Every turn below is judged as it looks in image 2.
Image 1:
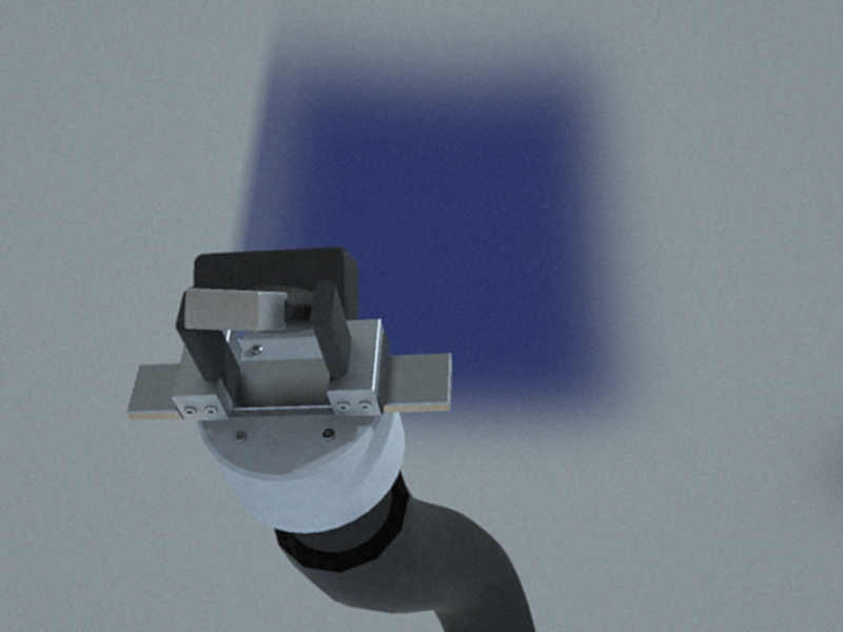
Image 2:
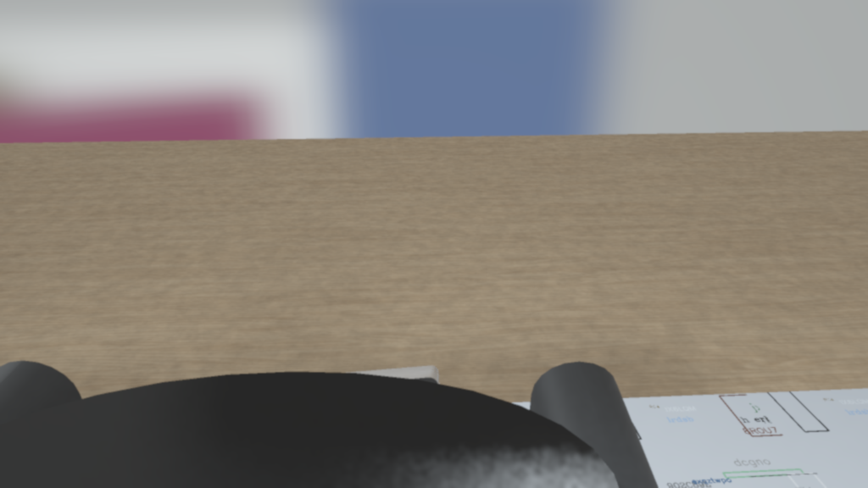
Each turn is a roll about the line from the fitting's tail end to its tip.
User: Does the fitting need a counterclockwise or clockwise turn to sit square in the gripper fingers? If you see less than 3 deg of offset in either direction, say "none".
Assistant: clockwise
